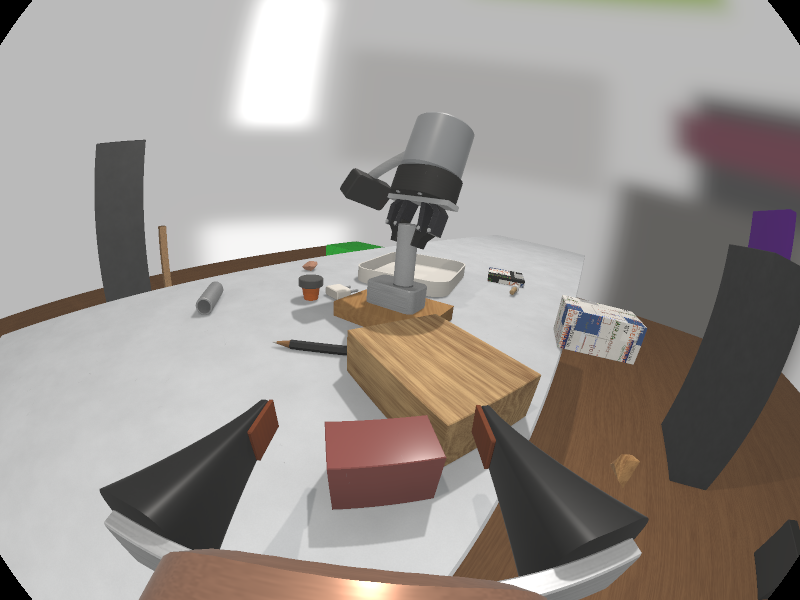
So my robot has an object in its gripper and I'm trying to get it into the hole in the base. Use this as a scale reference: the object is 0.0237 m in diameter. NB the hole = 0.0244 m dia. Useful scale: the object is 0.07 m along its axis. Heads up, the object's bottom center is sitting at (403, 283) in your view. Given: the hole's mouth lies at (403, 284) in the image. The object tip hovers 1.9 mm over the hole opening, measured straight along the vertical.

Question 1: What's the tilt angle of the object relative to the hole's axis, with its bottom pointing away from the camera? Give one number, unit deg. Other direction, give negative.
0
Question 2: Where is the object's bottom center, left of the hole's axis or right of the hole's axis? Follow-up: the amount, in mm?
0 mm
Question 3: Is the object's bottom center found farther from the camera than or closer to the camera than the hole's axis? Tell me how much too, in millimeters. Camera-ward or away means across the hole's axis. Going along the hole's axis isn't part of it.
Unclear from this view: somewhere between 3 mm closer and 15 mm farther. I'd look again from closer, or from another side.
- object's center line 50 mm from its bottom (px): (407, 241)
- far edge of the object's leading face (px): (403, 280)
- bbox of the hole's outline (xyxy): [392, 281, 413, 288]
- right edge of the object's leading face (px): (413, 284)
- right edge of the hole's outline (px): (413, 285)
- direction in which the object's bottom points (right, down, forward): [-0.09, 0.94, 0.34]
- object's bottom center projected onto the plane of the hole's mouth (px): (403, 284)
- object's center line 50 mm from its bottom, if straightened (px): (407, 241)
